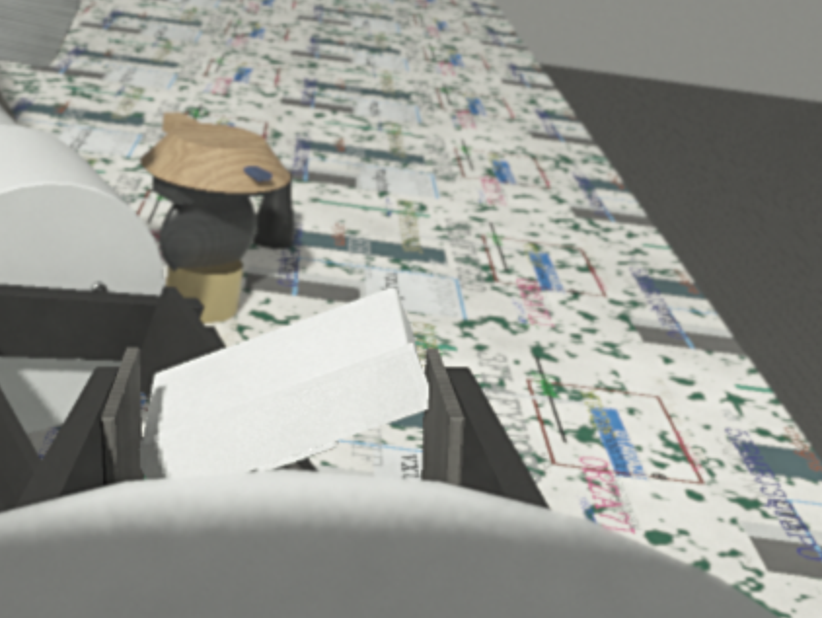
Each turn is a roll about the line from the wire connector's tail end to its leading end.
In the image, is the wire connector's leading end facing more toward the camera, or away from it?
Away
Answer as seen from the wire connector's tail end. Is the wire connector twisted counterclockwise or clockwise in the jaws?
Counterclockwise
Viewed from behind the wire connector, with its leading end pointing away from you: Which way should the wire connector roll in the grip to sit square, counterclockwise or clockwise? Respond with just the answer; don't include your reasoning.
Clockwise
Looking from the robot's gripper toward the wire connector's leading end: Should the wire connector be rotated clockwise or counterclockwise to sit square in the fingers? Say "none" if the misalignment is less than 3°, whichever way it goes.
Clockwise
